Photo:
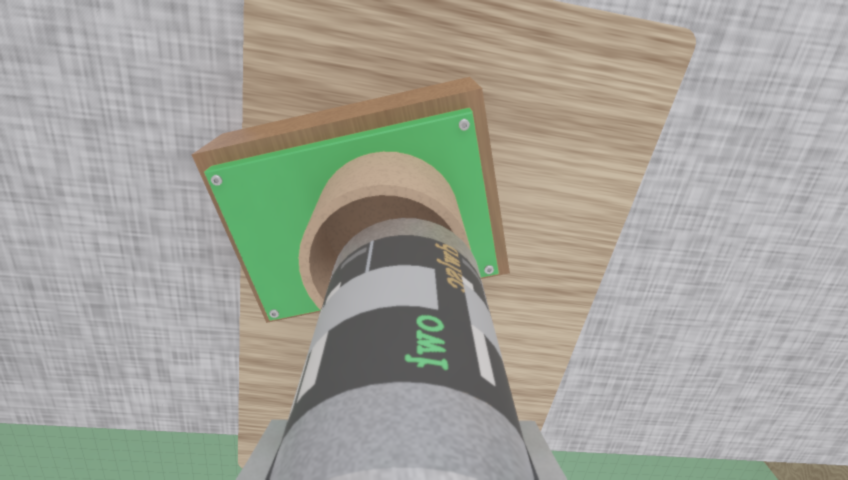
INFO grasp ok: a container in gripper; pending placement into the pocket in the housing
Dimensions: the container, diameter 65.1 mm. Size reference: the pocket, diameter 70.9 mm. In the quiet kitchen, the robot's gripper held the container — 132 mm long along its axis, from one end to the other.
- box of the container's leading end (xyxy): [337, 221, 474, 338]

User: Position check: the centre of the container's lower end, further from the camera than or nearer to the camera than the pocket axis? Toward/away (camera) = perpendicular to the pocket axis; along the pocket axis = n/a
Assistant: further

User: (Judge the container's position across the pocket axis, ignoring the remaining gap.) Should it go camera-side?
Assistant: Yes.
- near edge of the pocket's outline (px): (386, 195)
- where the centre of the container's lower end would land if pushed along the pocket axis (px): (406, 269)

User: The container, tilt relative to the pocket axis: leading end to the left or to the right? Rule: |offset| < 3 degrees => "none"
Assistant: none
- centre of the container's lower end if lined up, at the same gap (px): (385, 279)
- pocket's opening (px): (385, 266)

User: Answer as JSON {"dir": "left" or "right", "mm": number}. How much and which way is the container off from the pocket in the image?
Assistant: {"dir": "right", "mm": 9.4}

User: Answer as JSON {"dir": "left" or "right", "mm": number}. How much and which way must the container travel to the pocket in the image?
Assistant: {"dir": "left", "mm": 9.4}
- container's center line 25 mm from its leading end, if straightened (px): (407, 316)
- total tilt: 1 degree
